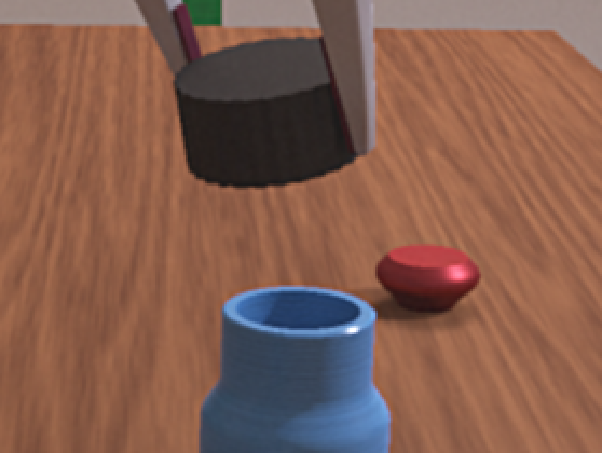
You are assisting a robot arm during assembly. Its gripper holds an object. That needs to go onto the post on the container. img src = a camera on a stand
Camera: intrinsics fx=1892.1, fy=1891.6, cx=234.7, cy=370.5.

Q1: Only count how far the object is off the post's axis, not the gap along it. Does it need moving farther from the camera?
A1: Yes.
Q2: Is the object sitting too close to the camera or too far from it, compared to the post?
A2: Too close
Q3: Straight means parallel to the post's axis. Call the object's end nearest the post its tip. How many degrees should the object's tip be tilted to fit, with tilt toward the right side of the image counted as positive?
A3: -9.1°
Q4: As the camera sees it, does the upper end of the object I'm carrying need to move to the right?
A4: Yes
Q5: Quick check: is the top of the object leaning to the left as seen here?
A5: Yes.
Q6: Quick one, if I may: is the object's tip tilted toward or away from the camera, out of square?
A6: Away
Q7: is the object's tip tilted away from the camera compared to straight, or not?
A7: yes
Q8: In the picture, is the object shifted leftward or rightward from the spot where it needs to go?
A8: It's shifted leftward.
